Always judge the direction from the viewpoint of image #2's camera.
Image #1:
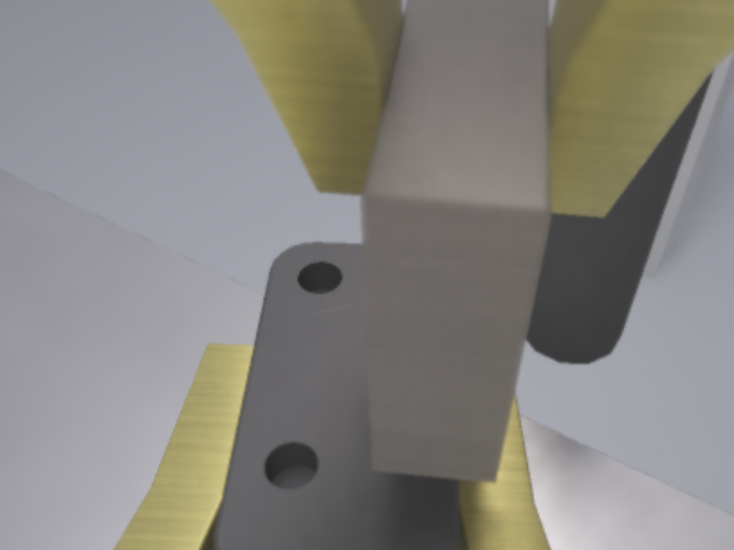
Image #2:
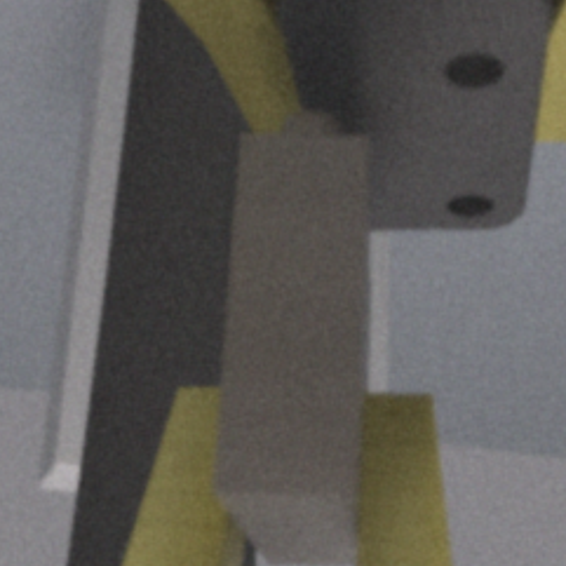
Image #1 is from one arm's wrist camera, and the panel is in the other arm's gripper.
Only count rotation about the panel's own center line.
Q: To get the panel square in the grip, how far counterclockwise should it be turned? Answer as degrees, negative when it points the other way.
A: 0
